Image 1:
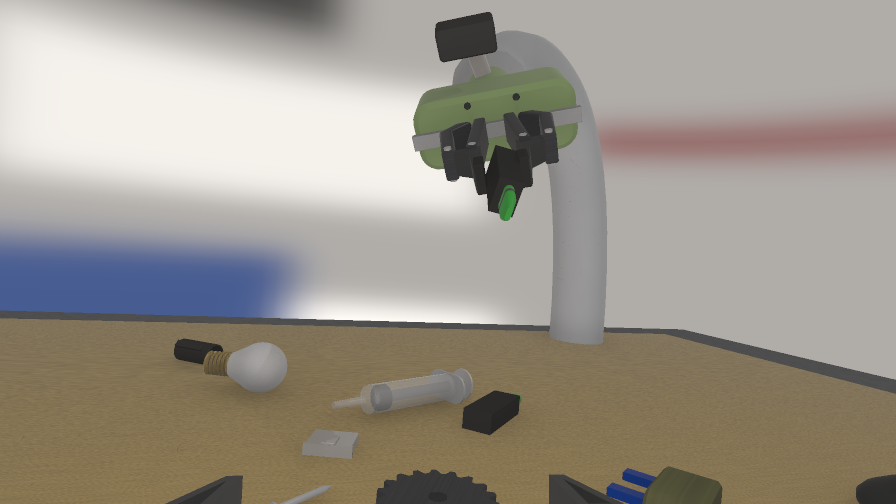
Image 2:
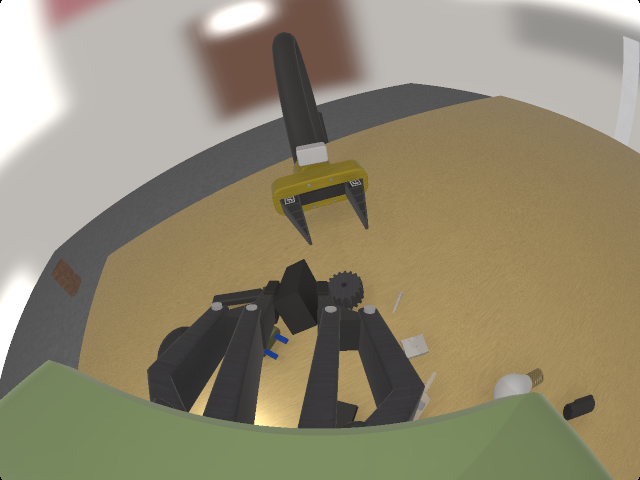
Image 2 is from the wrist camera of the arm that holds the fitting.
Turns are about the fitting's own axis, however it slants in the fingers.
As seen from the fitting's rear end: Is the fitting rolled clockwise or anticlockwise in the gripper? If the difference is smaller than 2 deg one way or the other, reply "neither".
Anticlockwise
